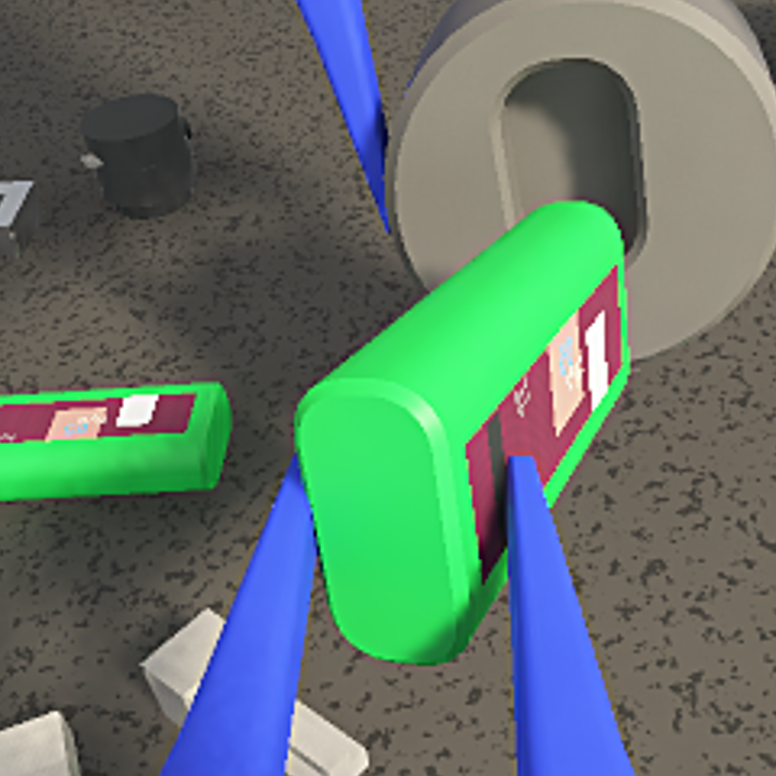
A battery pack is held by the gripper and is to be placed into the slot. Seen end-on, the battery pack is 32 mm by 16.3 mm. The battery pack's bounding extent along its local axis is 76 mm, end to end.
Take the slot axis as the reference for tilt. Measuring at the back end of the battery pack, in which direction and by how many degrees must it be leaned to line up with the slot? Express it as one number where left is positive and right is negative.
-14°

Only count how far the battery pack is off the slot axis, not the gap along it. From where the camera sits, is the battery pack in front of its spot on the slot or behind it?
behind

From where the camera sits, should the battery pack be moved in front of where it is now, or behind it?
in front

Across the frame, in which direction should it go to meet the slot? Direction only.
left

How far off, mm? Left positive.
-2 mm

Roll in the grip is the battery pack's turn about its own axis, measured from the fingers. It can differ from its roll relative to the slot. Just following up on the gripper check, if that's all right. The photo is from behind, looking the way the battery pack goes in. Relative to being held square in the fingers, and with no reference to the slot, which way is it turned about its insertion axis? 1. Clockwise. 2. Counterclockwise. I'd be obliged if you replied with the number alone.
2

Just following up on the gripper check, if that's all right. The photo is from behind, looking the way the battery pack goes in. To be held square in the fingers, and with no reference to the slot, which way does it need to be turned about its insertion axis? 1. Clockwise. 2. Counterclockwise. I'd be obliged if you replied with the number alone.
1

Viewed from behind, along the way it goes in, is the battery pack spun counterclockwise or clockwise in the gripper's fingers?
counterclockwise

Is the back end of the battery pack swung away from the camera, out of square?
No

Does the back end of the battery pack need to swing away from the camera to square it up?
Yes
